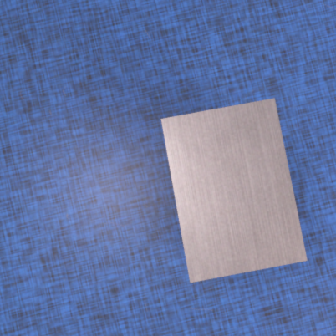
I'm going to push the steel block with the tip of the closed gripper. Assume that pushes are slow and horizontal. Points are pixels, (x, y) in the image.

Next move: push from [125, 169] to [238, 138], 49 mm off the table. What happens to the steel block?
It slides, and turns clockwise by about 35° (seen from above).
